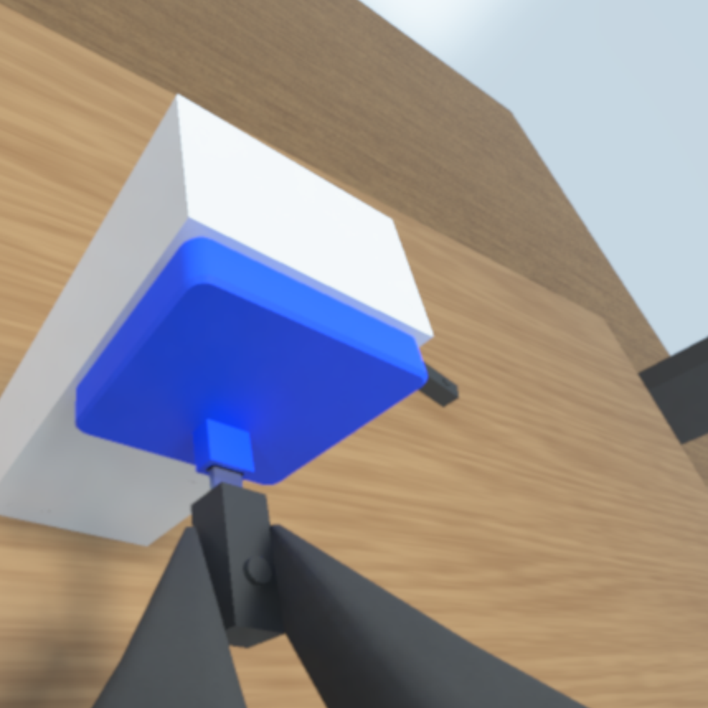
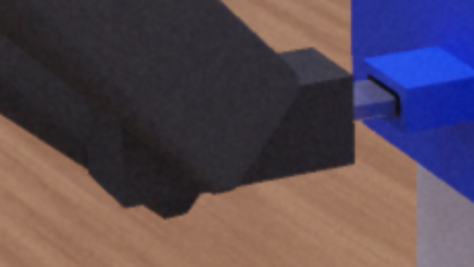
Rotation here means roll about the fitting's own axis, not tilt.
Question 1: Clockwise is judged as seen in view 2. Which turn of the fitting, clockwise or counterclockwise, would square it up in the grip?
counterclockwise
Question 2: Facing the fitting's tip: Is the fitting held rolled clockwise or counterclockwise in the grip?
counterclockwise
